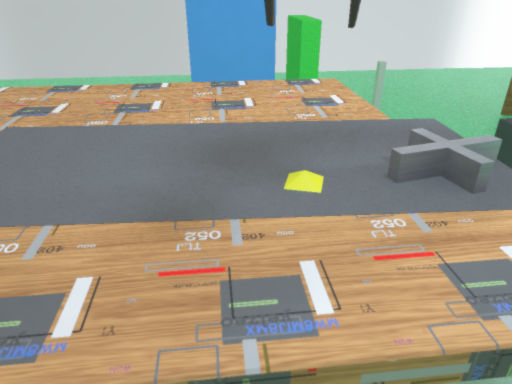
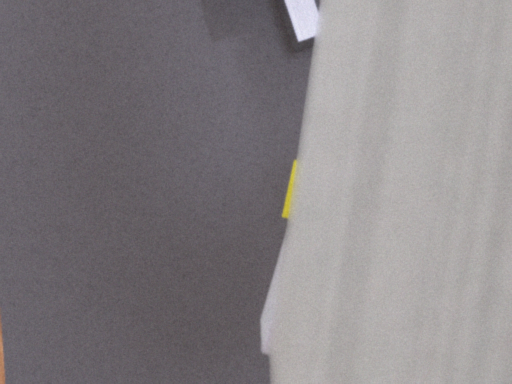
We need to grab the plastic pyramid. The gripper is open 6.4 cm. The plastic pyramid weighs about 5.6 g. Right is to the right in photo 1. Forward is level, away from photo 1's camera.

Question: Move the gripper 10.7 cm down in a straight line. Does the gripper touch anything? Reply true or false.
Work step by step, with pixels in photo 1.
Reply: Path of the gripper's tip: [310, 26] to [303, 144]
Height above the table: 14.8 cm to 4.1 cm
Nothing is in the way.
Answer: false
